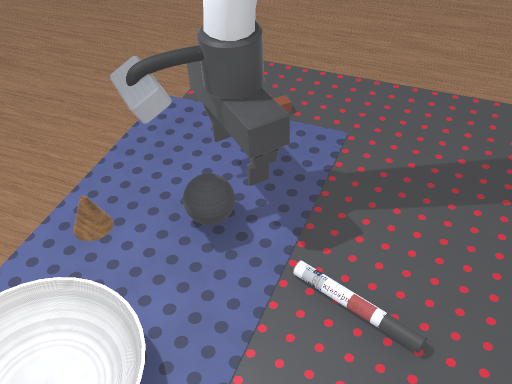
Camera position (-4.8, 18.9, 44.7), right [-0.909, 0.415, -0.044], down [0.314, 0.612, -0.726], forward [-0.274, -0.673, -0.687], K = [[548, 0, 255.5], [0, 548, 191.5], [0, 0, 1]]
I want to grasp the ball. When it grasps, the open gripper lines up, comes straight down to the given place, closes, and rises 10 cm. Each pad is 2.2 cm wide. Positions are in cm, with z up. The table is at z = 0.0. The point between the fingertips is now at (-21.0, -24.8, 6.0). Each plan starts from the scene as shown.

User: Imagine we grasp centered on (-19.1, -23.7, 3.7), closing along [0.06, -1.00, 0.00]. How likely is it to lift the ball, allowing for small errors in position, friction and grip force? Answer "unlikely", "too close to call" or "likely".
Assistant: unlikely

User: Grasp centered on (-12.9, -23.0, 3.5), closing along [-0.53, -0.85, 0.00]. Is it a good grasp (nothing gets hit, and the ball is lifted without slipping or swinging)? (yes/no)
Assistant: no

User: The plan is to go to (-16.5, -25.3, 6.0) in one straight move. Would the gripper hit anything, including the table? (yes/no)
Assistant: no

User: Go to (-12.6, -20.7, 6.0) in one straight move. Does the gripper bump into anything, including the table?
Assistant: No
